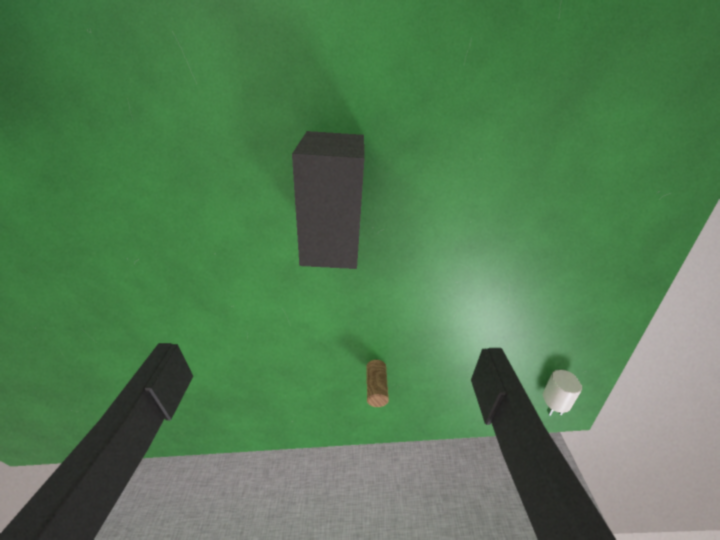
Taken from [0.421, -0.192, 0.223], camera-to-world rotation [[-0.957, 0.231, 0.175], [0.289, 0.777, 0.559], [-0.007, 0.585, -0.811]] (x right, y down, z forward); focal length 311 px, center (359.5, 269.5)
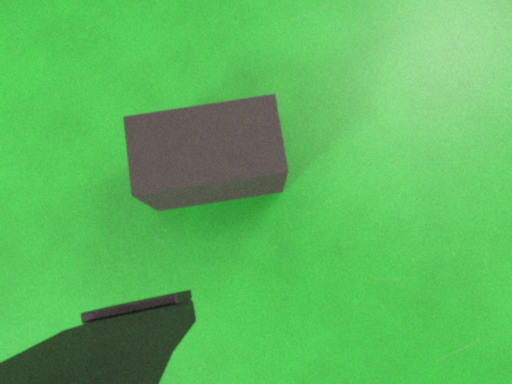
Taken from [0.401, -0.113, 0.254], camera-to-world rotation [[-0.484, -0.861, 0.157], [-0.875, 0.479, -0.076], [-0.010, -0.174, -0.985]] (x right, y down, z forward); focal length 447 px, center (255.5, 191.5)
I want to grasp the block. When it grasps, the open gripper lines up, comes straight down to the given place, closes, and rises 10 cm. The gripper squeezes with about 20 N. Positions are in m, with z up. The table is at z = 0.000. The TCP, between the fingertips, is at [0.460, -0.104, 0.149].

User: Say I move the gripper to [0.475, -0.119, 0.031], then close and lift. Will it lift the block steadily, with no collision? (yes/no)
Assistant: yes

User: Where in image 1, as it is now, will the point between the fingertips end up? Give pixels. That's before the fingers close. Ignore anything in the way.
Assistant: [315, 205]
